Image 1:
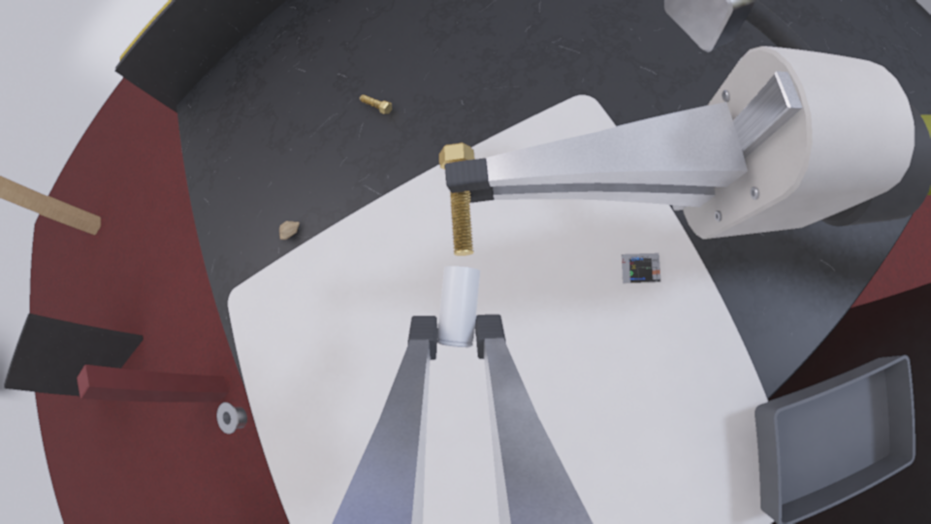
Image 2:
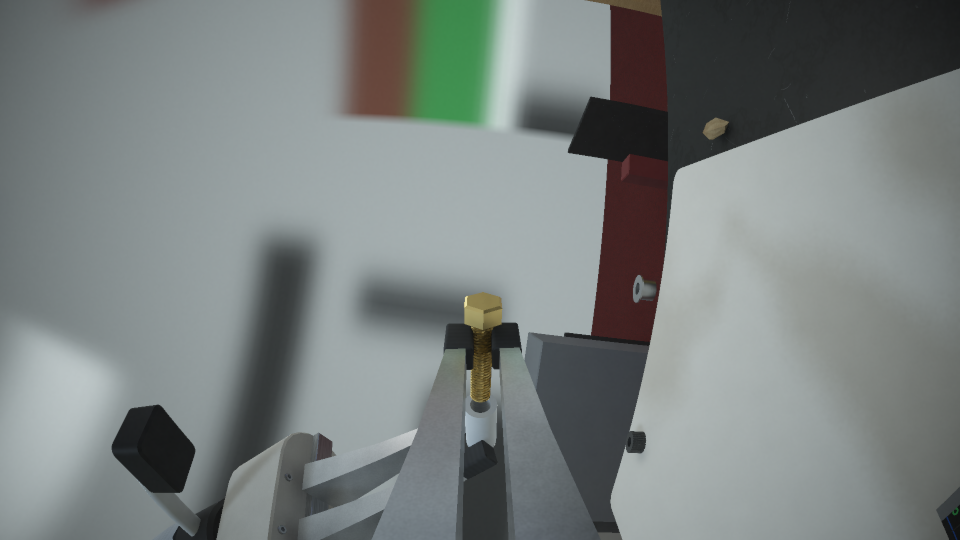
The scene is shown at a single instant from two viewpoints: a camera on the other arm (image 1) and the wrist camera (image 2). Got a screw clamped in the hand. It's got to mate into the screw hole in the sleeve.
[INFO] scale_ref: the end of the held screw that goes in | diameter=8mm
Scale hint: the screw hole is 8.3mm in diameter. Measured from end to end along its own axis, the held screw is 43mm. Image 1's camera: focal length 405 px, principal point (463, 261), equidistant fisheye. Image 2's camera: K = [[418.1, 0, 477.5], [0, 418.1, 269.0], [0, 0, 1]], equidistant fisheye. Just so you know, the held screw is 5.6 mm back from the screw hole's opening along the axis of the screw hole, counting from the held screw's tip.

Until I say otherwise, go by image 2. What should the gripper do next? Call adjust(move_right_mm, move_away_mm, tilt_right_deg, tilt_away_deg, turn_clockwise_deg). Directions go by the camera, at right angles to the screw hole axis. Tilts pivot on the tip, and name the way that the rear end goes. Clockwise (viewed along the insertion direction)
adjust(0.0, 0.0, -2, -10, 0)
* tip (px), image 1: (463, 254)
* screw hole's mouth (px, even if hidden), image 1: (462, 269)
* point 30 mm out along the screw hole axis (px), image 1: (469, 191)
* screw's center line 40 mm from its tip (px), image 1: (456, 156)
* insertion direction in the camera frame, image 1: [-0.10, 0.99, -0.13]
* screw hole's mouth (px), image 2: (480, 404)
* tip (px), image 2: (480, 396)
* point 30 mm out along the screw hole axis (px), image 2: (479, 353)
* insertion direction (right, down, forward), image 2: [0.02, 0.82, 0.58]
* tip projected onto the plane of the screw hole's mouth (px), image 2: (480, 404)
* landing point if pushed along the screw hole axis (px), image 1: (462, 269)
